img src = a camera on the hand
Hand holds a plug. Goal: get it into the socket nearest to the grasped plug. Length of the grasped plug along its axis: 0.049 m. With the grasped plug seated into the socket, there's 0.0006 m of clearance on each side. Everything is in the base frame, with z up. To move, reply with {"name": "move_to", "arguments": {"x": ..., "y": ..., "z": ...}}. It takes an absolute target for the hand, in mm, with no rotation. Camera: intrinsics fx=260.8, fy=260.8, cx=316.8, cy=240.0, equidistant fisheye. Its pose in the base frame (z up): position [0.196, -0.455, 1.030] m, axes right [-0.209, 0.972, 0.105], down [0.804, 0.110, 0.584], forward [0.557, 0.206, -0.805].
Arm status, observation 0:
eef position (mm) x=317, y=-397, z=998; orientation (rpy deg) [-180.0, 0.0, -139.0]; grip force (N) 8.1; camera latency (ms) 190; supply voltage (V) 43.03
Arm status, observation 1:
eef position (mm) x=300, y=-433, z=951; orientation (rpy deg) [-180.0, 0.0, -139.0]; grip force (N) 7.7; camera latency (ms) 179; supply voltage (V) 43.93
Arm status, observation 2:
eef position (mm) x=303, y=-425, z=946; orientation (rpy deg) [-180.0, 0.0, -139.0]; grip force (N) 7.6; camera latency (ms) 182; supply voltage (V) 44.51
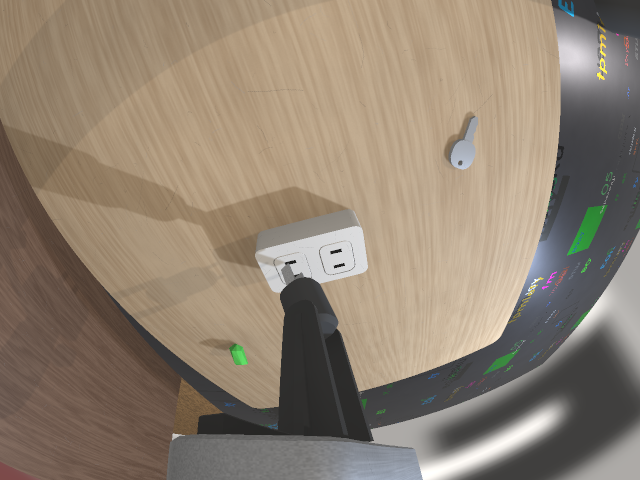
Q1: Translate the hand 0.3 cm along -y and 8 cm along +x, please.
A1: {"name": "move_to", "arguments": {"x": 383, "y": -428, "z": 946}}
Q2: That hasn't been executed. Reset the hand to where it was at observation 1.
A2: {"name": "move_to", "arguments": {"x": 300, "y": -433, "z": 951}}
